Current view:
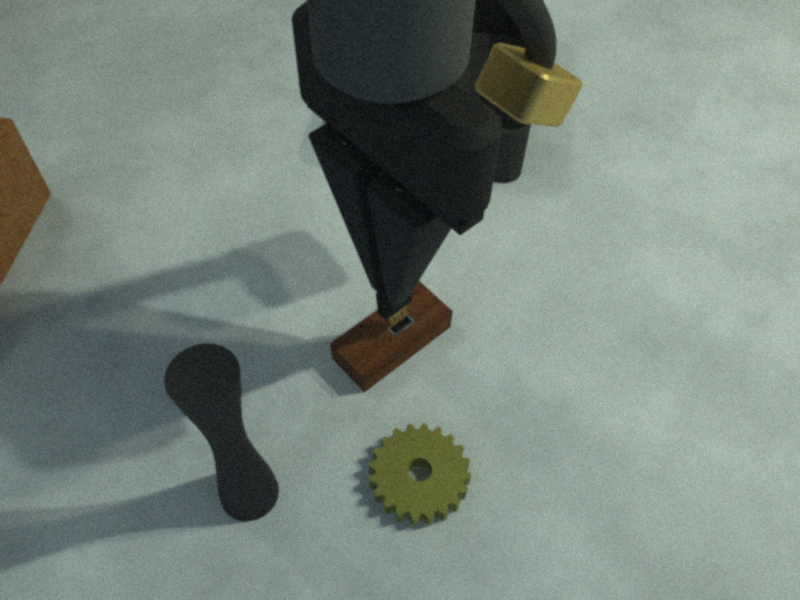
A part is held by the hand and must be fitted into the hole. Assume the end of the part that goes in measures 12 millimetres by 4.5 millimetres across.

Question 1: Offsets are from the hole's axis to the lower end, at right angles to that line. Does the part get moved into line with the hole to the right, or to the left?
right
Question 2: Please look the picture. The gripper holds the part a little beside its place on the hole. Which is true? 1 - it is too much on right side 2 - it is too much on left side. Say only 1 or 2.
2
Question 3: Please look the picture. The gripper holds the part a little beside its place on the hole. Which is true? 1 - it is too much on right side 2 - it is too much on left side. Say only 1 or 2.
2
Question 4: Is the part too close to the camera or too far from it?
Too close
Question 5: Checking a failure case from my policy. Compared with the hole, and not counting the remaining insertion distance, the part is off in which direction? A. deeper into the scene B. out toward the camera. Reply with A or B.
B
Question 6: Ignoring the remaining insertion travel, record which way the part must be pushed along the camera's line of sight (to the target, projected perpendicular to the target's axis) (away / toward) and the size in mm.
Away, 2.6 mm
